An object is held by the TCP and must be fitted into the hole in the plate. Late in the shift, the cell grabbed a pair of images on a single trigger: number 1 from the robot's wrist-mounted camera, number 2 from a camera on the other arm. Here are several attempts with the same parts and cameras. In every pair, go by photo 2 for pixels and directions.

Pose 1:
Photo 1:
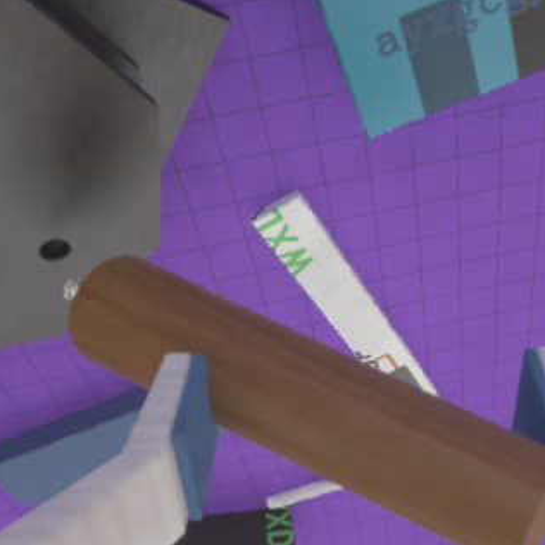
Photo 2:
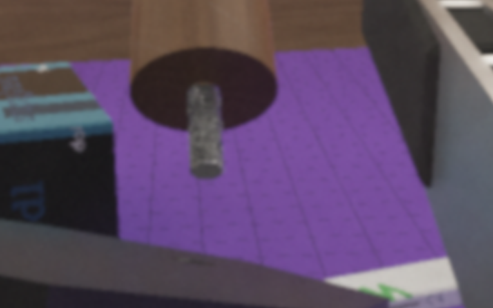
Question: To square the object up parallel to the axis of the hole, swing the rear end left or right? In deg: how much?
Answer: Right, 9 degrees
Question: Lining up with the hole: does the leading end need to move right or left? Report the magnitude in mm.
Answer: 0 mm
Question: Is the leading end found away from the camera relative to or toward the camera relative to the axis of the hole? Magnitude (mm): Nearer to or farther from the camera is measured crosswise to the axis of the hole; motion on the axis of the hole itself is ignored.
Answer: Away, 2 mm
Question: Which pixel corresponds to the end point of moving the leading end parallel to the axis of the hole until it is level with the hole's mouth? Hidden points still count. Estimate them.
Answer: [194, 261]
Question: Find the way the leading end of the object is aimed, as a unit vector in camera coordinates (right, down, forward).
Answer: [0.01, 0.73, -0.68]

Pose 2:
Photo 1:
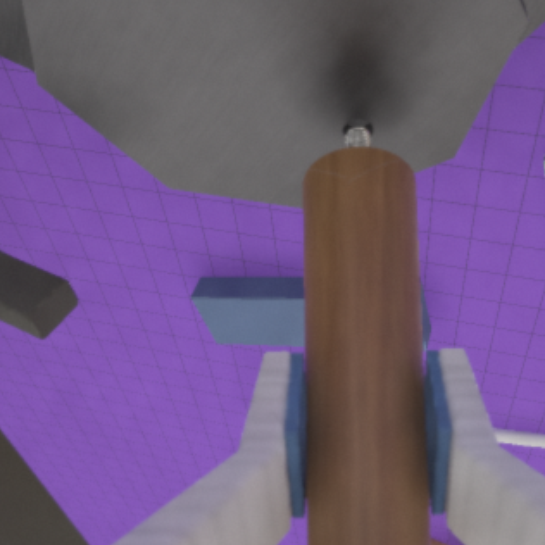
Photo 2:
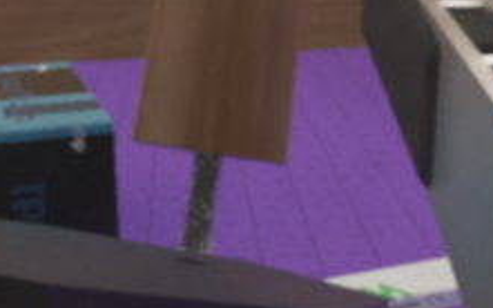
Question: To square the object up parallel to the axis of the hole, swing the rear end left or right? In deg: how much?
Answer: 0 degrees
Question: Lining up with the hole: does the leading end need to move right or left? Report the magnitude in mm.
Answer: 0 mm
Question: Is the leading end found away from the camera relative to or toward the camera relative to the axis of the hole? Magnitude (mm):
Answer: 0 mm
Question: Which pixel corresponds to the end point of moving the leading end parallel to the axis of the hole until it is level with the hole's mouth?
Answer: [193, 261]
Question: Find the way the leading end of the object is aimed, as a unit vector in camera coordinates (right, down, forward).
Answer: [-0.15, 0.97, -0.20]

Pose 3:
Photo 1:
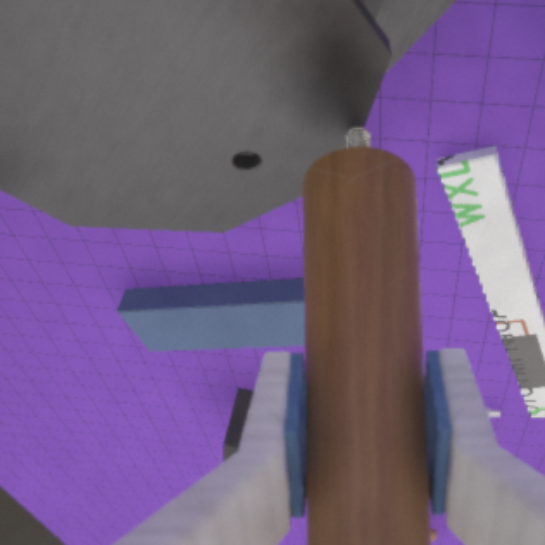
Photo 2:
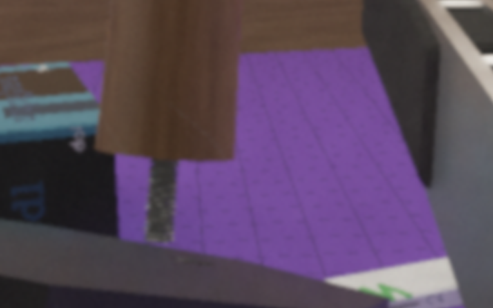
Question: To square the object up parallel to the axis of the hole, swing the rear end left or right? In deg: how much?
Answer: Right, 4 degrees
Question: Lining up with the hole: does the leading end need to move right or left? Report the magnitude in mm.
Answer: Right, 7 mm
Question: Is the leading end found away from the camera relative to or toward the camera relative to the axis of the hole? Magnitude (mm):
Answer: Away, 28 mm
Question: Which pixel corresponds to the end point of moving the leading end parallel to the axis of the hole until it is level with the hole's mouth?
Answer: [157, 245]
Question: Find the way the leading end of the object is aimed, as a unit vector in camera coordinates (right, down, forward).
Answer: [-0.08, 0.99, -0.10]

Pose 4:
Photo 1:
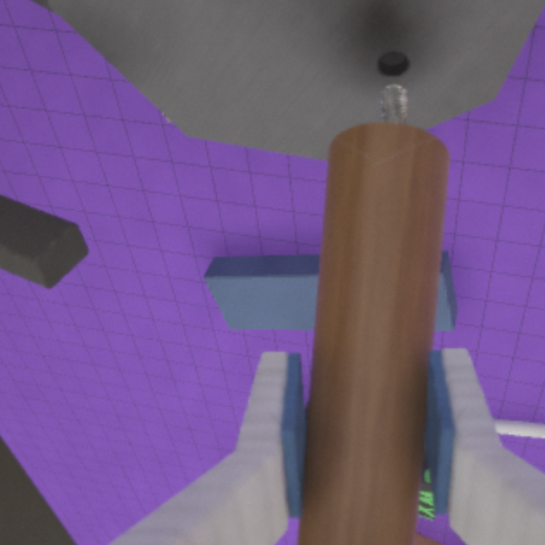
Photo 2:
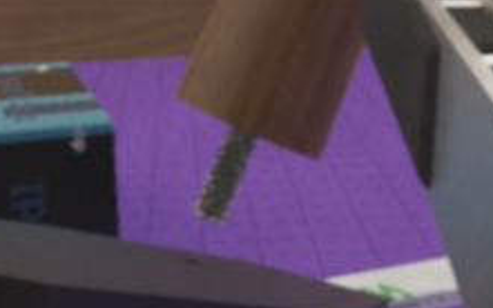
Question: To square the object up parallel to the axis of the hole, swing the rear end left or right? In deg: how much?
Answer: Left, 15 degrees
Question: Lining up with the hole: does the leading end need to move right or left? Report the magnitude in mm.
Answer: Left, 1 mm
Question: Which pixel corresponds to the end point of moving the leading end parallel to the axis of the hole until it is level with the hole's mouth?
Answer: [201, 262]
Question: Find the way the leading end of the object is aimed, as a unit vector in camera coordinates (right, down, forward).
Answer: [-0.40, 0.91, -0.07]

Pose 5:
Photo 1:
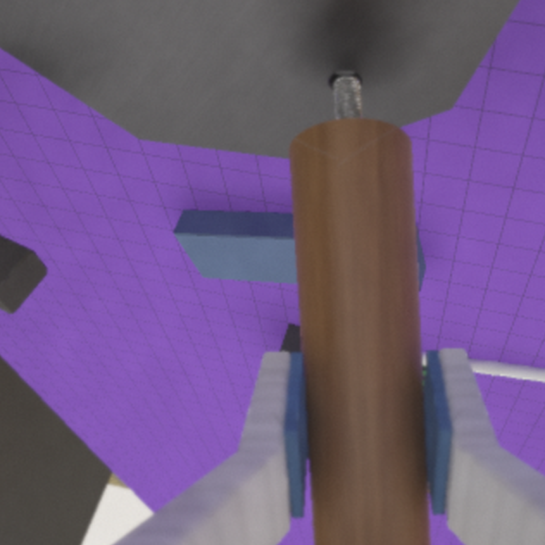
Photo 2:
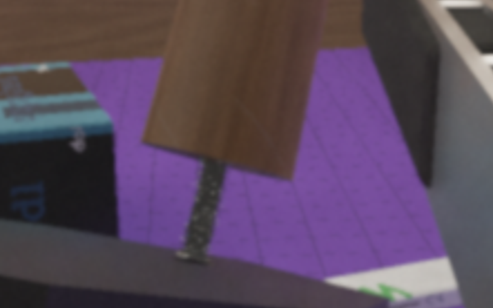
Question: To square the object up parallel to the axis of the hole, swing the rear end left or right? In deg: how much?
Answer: Left, 5 degrees
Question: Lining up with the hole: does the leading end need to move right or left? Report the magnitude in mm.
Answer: 0 mm
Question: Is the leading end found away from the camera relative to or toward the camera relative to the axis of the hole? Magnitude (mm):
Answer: 0 mm
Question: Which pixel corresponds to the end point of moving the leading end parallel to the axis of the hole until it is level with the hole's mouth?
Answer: [192, 261]
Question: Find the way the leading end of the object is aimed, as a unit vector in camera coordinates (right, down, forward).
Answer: [-0.24, 0.94, -0.23]

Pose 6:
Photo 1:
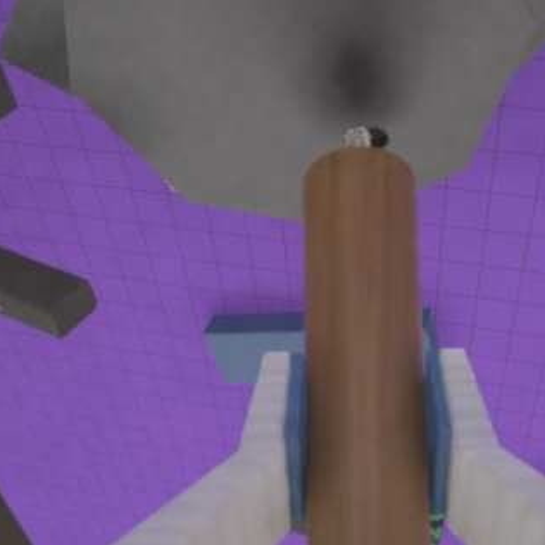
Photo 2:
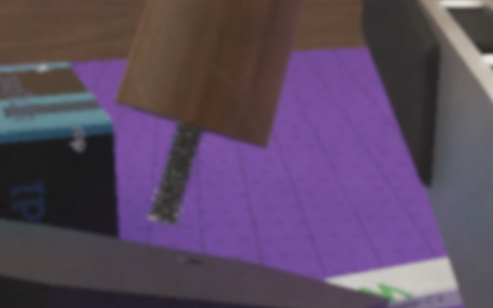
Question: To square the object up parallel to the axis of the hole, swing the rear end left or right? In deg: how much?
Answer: Left, 8 degrees
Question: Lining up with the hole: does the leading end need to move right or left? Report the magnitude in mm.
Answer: Right, 6 mm
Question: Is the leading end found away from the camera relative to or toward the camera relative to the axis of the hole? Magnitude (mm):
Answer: Toward, 4 mm
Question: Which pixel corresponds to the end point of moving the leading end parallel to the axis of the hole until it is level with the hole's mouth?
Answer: [157, 257]
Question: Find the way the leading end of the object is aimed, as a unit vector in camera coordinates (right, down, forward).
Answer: [-0.29, 0.94, -0.19]
